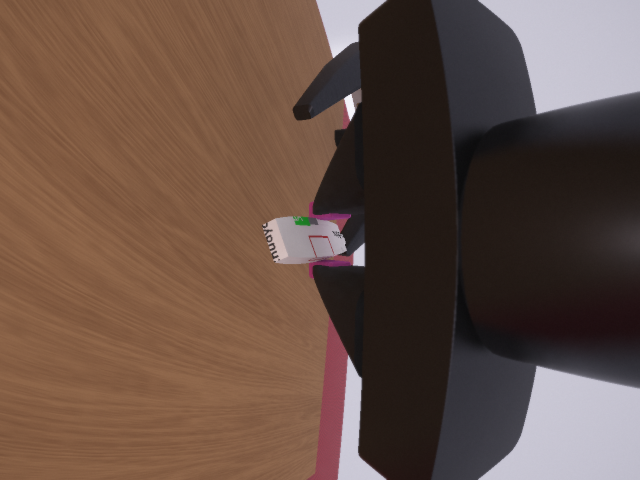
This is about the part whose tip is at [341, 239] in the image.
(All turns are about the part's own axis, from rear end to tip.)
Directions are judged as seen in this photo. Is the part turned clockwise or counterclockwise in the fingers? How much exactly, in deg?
Counterclockwise, 22 degrees
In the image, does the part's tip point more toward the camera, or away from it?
Away
